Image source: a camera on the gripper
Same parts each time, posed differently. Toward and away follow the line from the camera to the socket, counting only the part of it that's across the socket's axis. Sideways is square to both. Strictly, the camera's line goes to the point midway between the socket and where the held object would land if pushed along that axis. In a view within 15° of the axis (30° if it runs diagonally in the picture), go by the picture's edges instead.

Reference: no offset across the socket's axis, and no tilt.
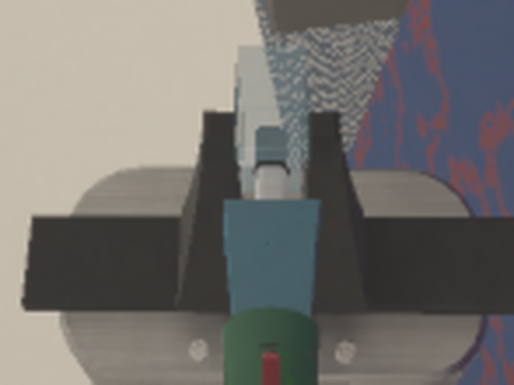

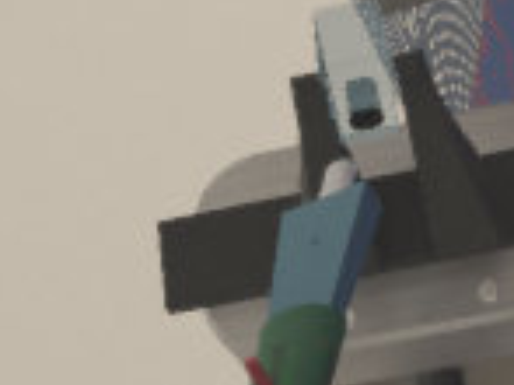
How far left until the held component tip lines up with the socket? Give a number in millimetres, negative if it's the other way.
-5

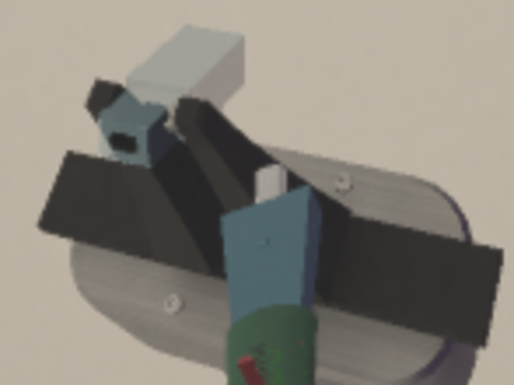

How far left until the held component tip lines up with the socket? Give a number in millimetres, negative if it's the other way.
23

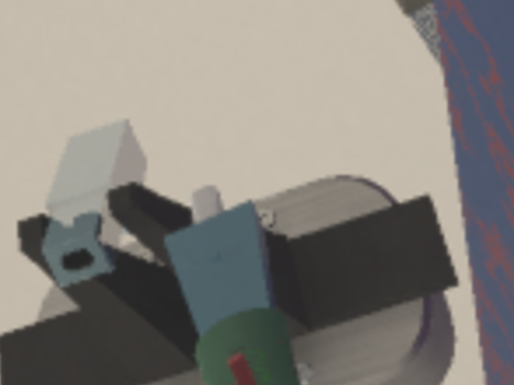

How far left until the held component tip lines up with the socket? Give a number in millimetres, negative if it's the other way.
20

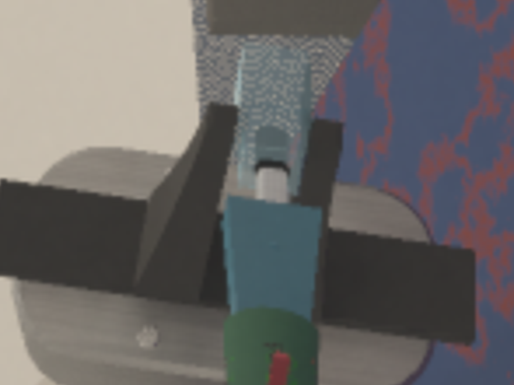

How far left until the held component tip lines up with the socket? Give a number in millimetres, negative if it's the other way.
0

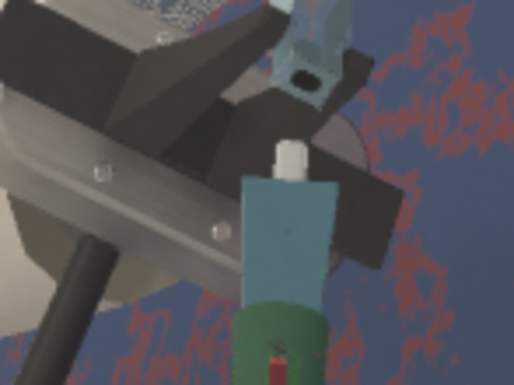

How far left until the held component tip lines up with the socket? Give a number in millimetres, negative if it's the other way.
-2

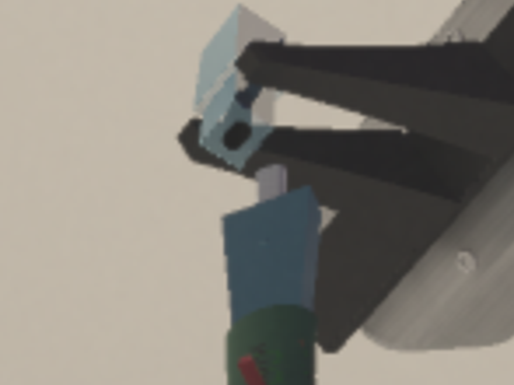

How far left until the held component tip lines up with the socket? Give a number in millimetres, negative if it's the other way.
6

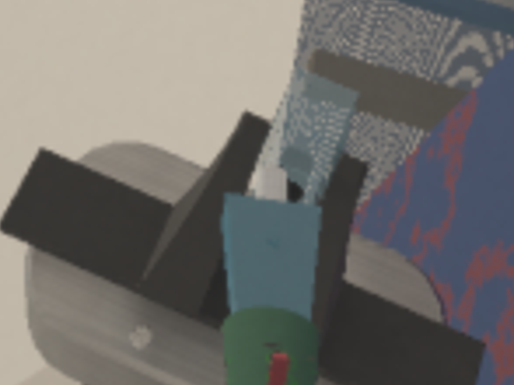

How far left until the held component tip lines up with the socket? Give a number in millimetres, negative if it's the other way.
-3
